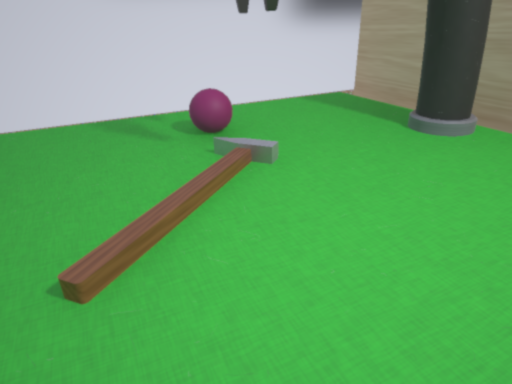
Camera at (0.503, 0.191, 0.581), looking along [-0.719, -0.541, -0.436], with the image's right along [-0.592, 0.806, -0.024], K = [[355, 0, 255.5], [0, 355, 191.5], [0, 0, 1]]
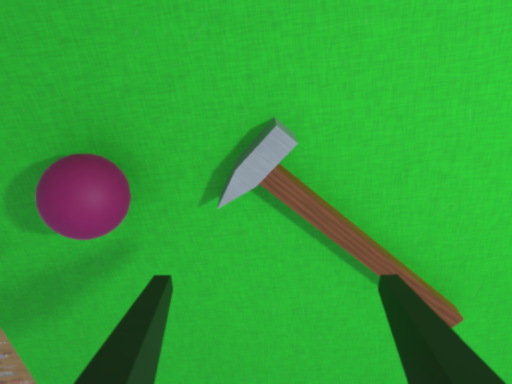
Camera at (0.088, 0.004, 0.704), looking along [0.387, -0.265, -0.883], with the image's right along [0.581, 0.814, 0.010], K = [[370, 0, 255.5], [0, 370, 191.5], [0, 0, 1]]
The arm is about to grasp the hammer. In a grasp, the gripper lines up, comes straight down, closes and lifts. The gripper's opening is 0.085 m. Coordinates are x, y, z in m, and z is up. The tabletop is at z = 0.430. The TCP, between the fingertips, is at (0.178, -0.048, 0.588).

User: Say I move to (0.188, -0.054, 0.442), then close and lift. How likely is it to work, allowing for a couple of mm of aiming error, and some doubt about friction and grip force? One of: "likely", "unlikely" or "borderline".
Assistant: borderline
